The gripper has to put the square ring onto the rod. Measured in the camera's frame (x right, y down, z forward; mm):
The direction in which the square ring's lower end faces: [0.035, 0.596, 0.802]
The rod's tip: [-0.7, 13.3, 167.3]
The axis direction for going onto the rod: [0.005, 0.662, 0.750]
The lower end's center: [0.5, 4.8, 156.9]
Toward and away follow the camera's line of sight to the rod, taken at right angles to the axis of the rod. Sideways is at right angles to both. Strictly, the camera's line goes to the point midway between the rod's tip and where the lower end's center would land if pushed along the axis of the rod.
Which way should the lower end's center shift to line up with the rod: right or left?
left
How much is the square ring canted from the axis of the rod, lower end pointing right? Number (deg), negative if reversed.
1.8
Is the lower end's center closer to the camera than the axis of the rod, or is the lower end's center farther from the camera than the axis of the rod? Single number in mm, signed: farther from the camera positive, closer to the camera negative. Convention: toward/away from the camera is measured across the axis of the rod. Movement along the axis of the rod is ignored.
-0.5
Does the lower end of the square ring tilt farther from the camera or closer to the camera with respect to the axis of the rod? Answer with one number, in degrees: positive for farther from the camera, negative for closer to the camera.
4.8
